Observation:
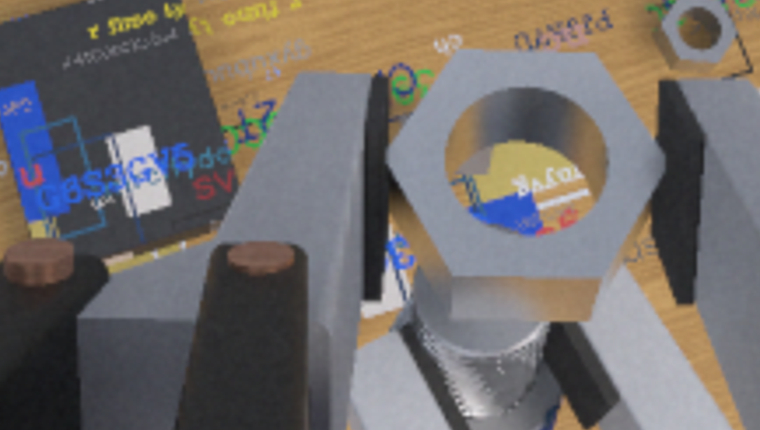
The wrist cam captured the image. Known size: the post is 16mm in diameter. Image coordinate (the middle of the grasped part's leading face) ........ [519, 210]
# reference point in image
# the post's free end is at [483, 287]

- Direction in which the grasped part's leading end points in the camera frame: [-0.03, 0.49, 0.87]

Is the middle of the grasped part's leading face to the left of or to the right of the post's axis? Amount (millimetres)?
2.8 mm right

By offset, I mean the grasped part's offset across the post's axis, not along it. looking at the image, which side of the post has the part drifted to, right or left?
right

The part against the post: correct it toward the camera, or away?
toward the camera

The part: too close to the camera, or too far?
Too far
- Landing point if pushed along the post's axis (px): [519, 211]
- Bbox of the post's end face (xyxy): [417, 225, 549, 351]

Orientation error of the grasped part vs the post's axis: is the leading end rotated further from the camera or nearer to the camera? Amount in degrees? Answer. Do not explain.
0°

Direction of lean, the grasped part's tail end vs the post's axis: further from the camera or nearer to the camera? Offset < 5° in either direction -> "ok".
ok
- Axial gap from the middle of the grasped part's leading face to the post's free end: 0.1 mm
